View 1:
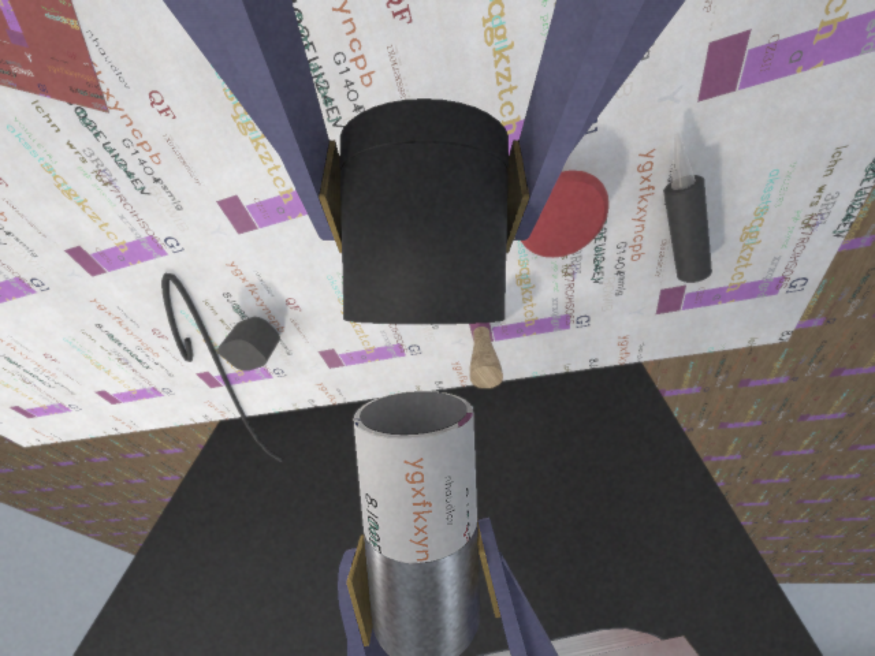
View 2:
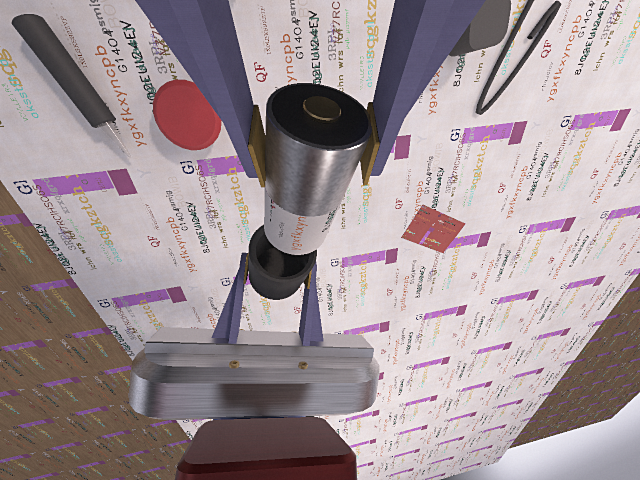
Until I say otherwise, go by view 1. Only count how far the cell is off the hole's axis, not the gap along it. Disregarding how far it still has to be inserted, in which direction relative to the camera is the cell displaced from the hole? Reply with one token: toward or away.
away
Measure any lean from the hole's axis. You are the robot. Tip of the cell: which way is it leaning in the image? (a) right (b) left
b
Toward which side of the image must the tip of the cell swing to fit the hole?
Right
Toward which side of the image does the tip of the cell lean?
Left
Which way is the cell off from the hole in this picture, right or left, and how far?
Left, 2 mm
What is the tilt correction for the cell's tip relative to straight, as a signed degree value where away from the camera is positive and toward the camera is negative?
+3.1°
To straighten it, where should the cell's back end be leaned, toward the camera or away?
It should be leaned toward the camera.
